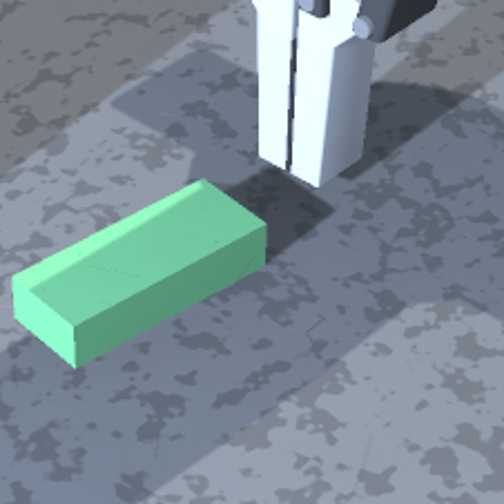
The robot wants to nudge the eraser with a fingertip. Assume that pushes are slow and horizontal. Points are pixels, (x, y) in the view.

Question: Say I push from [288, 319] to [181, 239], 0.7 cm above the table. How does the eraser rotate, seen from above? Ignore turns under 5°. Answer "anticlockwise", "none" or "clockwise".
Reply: anticlockwise
